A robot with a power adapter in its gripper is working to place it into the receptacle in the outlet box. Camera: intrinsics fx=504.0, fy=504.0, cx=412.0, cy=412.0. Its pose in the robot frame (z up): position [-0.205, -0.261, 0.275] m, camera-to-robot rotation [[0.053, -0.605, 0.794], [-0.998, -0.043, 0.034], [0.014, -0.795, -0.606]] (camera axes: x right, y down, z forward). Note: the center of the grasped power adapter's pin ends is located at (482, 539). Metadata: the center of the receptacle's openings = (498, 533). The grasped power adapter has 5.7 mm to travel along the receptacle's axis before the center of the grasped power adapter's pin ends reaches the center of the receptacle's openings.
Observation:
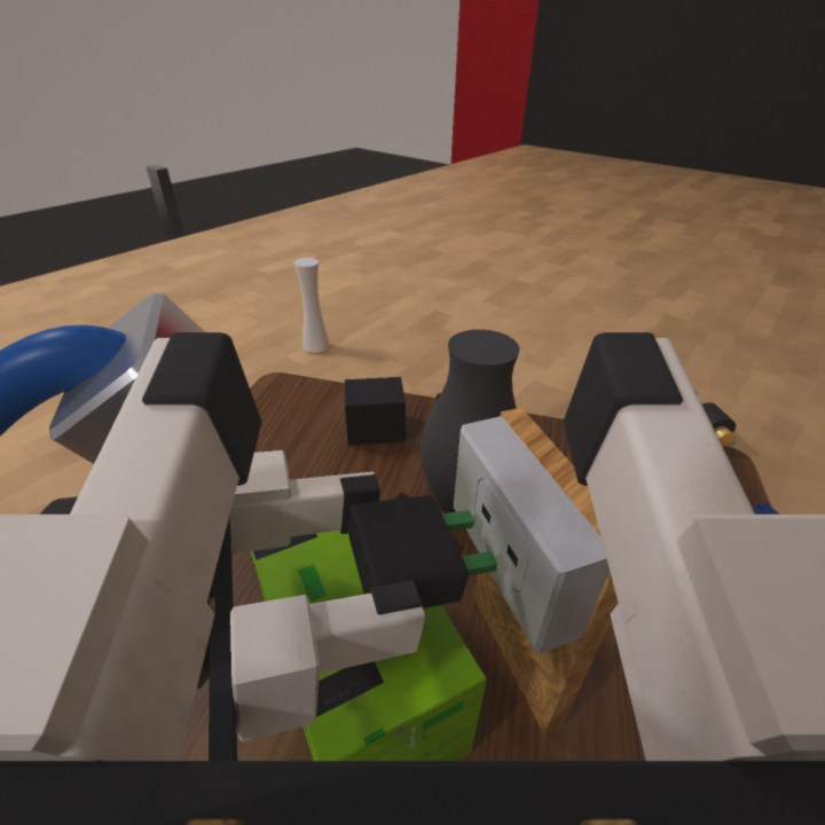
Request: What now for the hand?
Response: Swing the power adapter's tail end 6.8° toward the bottom of the picture and 4.8° further from the camera, pivoting on its tip. Shift the power adapter 3.9 mm nearer to the camera. Then slide it straight in.
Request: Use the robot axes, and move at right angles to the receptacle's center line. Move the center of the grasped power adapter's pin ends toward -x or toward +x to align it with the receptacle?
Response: -x
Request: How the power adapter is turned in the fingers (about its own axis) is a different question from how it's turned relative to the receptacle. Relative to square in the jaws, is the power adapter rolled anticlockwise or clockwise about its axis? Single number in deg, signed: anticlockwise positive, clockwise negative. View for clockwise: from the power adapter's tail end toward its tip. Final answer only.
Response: 0.0
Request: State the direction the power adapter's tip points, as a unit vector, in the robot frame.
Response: [0.34, -0.93, -0.14]
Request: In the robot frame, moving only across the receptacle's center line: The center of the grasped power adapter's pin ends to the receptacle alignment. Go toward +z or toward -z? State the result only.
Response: +z
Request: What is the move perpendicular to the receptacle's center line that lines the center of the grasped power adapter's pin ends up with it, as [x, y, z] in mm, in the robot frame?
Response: [-1.9, -0.8, 3.3]
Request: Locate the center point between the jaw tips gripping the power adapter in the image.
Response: (391, 551)
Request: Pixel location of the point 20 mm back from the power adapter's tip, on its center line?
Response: (435, 546)
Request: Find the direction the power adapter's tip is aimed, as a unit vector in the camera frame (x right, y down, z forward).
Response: [0.94, -0.06, 0.32]
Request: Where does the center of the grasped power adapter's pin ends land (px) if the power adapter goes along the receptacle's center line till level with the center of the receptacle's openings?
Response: (495, 535)
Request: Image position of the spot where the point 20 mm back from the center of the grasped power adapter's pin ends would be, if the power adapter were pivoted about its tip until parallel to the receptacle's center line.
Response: (436, 552)
